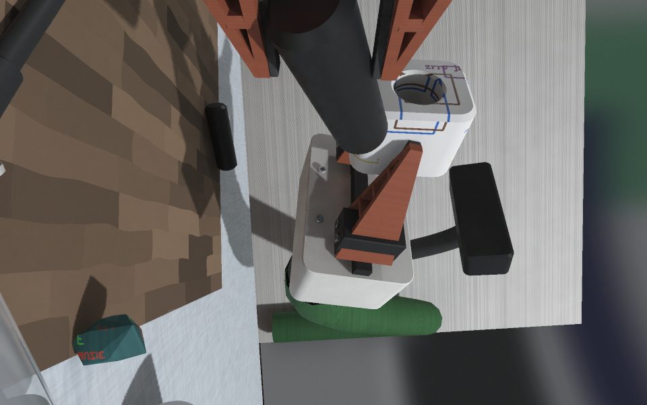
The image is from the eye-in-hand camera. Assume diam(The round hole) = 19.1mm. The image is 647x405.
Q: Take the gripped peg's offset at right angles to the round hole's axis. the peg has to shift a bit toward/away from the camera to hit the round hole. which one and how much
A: away, 34.5 mm

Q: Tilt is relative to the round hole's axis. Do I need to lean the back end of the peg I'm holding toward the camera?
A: No.

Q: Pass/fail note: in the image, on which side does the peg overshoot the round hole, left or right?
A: Left

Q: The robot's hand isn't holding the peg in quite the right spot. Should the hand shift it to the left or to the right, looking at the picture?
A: It should shift it to the right.

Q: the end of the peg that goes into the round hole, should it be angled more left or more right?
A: left

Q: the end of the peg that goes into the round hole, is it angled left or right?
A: right

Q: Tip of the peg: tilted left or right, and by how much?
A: Right by 12°
